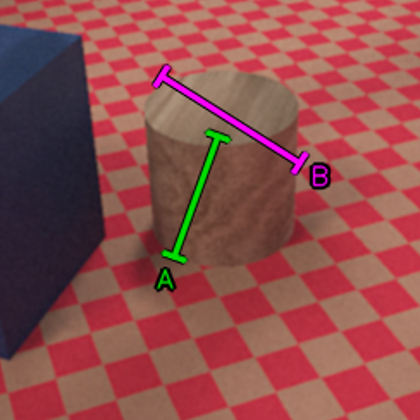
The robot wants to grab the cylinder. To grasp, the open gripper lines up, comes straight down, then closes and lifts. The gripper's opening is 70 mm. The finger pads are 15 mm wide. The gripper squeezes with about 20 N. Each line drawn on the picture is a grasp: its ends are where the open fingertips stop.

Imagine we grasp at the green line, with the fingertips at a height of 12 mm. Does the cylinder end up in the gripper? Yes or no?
Yes
